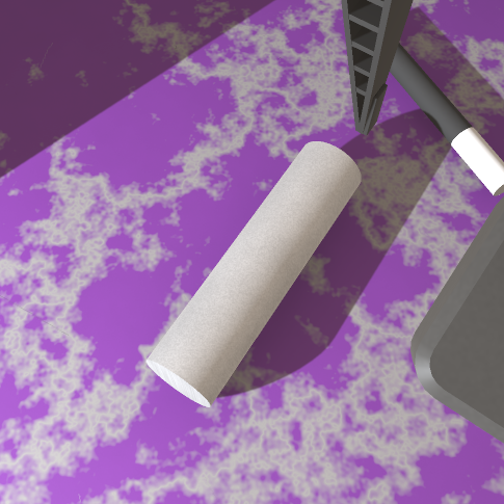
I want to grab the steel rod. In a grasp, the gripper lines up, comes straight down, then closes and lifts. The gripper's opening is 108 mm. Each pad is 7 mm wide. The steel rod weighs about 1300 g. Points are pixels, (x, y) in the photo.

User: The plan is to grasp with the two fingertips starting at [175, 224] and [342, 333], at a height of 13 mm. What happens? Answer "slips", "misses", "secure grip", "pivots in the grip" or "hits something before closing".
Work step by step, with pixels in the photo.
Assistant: Way in: clear.
The fingers overlap it by 25 mm from their tips.
Width at the pads: 38 mm
Once gripped, the pads press on it head-on.
Weight: about 1300 g
Center of mass: [261, 265], 4 mm horizontally from the middle of where it's gripped
The pads can hold that.
Answer: secure grip
